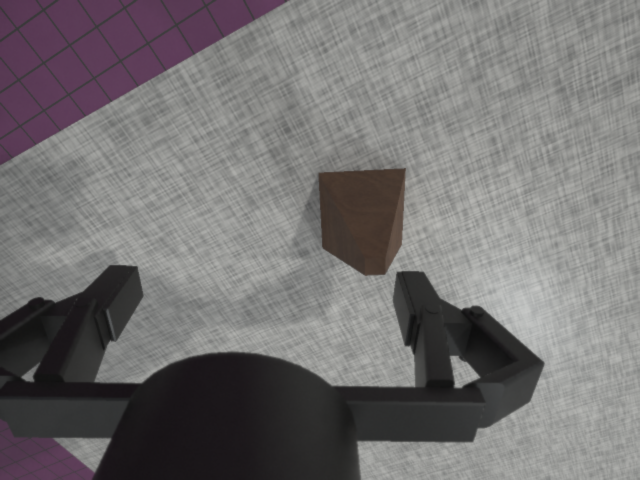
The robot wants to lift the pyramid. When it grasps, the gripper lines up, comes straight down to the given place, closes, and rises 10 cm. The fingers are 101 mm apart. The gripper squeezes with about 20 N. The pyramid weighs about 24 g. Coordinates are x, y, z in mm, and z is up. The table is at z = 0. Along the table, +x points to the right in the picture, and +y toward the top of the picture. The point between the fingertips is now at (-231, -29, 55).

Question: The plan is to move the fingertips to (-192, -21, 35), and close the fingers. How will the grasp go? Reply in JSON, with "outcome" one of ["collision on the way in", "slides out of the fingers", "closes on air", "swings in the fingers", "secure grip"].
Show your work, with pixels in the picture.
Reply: Open fingertips: (245, 238) and (478, 243)
Their height above the table: 35 mm
Way in: clear.
The fingers overlap it by 19 mm from their tips.
Width at the pads: 19 mm
Once gripped, the pads press on it about 20° from head-on.
Weight: about 24 g
Center of mass: (365, 224), 2 mm horizontally from the middle of where it's gripped
The pads can hold that.
Answer: {"outcome": "secure grip"}

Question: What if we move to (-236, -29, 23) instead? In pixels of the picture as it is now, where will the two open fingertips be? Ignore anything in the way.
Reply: (154, 241) and (371, 246)

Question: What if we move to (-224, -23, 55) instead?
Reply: (155, 267) and (413, 272)
